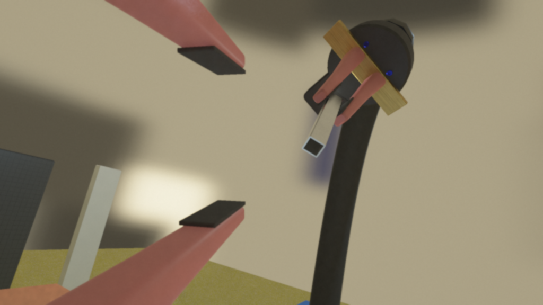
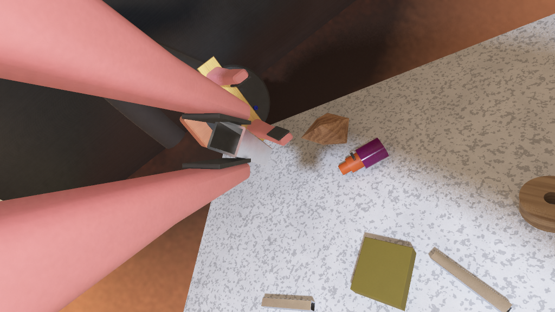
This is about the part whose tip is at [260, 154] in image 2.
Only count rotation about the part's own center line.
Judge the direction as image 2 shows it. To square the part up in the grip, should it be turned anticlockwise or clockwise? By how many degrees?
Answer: anticlockwise, 17 deg
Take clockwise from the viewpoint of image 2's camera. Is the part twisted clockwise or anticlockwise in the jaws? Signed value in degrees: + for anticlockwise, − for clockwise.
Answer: -17
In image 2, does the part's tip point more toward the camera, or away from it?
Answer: away
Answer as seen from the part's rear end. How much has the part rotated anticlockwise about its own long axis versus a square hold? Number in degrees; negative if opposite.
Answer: -17
